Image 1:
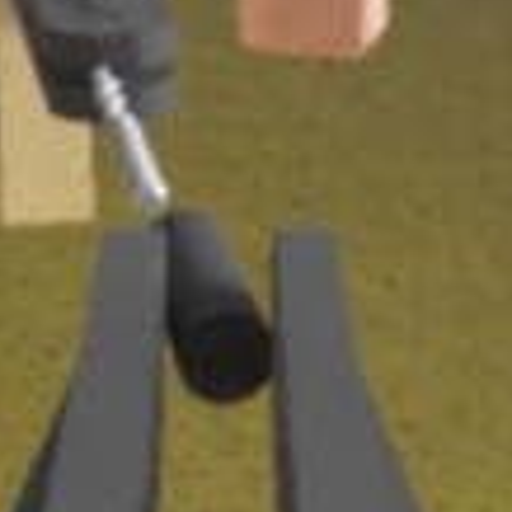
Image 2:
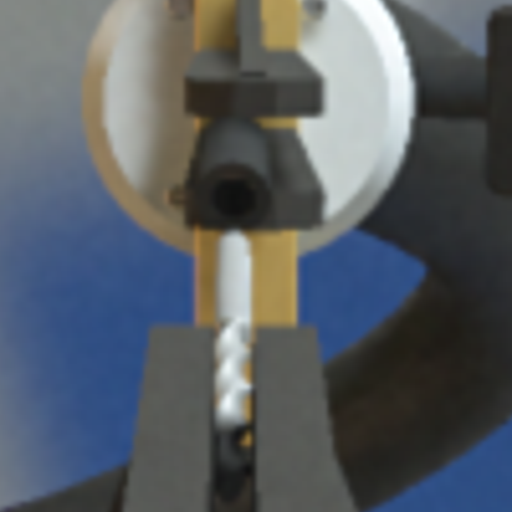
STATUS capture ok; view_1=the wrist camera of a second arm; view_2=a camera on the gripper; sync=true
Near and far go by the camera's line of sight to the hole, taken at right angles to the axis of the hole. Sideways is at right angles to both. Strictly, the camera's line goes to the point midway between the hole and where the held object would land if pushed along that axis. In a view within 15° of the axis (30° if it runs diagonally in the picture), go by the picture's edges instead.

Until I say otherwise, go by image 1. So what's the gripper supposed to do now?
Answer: Shift the held drill bit 0.0011 m right. Then push it straight in.

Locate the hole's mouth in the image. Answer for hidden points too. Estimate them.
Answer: (182, 250)

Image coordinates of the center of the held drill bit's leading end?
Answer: (150, 200)

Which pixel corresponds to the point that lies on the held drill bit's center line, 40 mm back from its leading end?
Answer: (108, 91)

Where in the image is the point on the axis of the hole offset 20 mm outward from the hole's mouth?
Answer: (153, 180)

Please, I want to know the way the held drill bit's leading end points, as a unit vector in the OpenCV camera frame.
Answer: [0.14, 0.40, -0.91]

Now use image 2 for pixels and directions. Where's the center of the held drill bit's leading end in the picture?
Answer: (233, 247)

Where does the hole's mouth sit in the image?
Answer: (233, 198)

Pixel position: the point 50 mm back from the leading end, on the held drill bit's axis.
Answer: (233, 446)

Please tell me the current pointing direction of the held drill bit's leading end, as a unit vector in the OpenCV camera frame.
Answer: [0.00, -0.39, 0.92]

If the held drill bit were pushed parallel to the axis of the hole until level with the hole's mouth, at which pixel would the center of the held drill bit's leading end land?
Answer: (233, 209)

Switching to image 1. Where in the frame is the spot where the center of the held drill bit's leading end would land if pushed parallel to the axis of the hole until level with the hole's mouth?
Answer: (169, 250)
